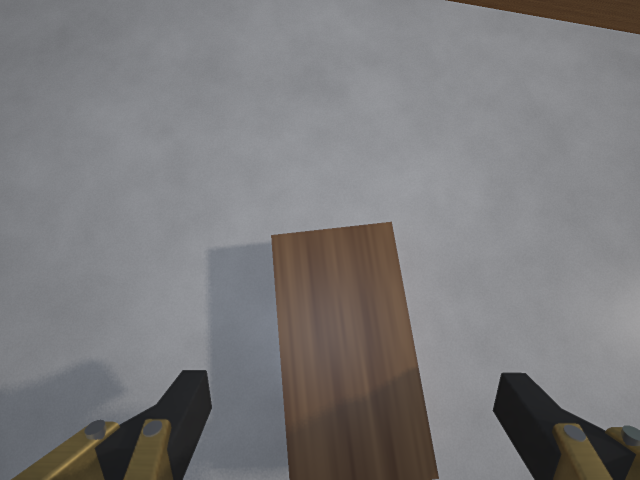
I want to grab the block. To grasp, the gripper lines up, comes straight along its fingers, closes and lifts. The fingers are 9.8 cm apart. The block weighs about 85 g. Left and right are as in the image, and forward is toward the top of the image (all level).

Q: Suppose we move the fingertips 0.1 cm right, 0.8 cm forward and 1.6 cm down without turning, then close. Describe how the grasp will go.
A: It's held firmly, and lifts cleanly.

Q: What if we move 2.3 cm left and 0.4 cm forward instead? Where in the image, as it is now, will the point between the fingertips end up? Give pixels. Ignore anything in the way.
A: (286, 377)

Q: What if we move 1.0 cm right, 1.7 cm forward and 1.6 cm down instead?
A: (372, 338)
